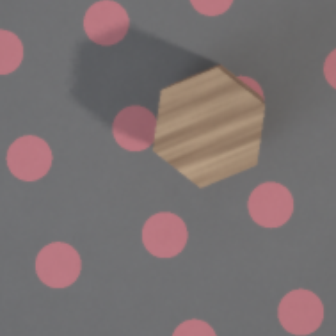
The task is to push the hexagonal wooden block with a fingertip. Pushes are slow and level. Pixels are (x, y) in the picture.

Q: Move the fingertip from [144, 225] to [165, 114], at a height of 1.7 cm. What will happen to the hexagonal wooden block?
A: It slides, and turns clockwise by about 40° (seen from above).
